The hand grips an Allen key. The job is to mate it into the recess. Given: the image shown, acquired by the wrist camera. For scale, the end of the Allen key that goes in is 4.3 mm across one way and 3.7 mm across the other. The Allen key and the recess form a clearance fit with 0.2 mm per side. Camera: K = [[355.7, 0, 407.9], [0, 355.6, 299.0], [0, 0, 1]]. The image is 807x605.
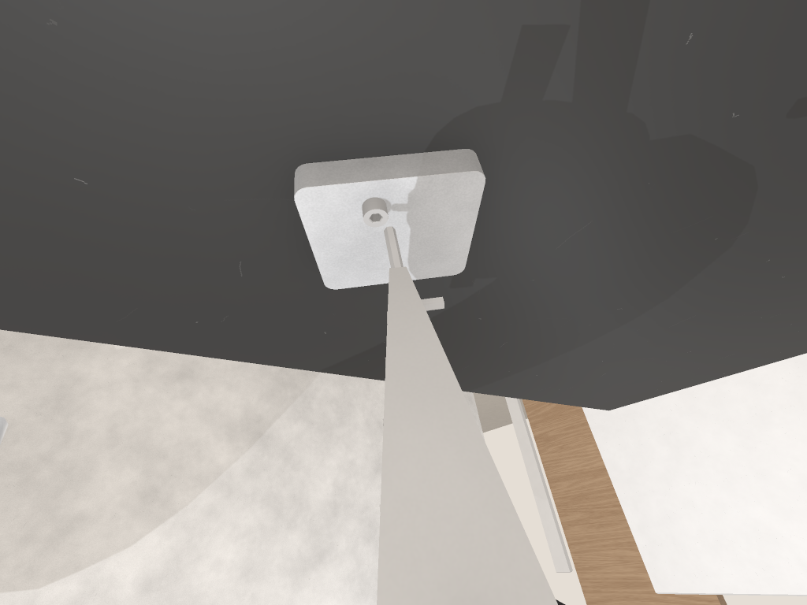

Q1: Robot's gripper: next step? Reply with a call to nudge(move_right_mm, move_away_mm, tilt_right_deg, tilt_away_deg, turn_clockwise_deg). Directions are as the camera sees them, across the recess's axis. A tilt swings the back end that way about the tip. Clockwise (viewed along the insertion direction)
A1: nudge(-4.3, -0.3, -2, 3, -2)

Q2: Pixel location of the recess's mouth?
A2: (375, 218)

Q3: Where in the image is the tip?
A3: (389, 229)

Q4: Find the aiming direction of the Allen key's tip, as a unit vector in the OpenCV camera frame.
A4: [-0.18, -0.82, 0.55]

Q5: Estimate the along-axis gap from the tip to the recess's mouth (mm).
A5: 6 mm

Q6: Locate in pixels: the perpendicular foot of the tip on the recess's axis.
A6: (377, 230)

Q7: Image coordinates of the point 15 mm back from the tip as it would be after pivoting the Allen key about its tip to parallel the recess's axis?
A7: (394, 261)

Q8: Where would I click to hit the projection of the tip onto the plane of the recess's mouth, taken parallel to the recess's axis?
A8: (387, 217)

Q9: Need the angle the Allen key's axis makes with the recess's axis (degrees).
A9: 3°
